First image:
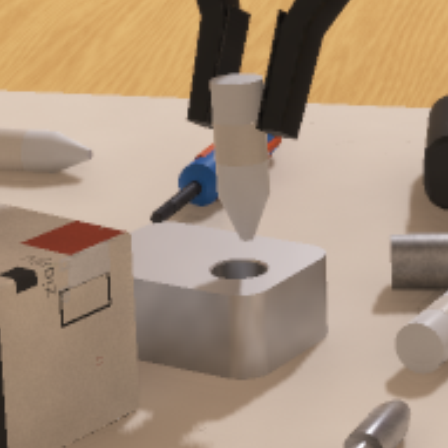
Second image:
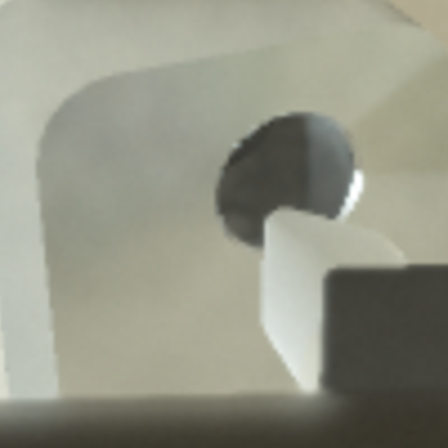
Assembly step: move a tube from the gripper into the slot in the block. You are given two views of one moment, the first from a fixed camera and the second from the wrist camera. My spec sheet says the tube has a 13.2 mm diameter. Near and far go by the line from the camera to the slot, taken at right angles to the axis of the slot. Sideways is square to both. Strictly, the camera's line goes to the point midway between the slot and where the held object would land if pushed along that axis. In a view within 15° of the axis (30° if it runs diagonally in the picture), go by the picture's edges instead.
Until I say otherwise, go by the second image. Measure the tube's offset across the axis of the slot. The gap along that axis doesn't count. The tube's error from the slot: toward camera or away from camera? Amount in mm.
Toward camera, 2.5 mm.
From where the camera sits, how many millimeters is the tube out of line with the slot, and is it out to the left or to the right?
2.9 mm, to the left
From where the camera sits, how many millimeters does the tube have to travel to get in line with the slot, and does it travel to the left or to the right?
2.9 mm, to the right
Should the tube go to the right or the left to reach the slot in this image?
The right
